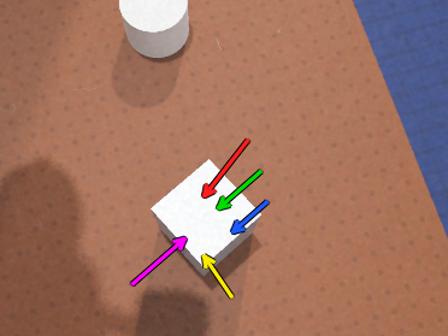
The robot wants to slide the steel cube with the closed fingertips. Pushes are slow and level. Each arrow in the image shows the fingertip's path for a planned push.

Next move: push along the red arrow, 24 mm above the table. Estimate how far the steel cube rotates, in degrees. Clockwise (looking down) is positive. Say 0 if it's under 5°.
-15
